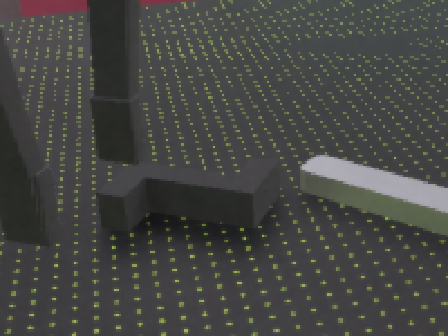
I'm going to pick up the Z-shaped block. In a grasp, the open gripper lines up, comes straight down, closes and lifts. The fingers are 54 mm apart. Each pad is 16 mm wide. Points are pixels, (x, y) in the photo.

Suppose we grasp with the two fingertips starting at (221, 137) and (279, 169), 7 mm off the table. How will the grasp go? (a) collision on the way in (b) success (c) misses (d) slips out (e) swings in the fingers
c
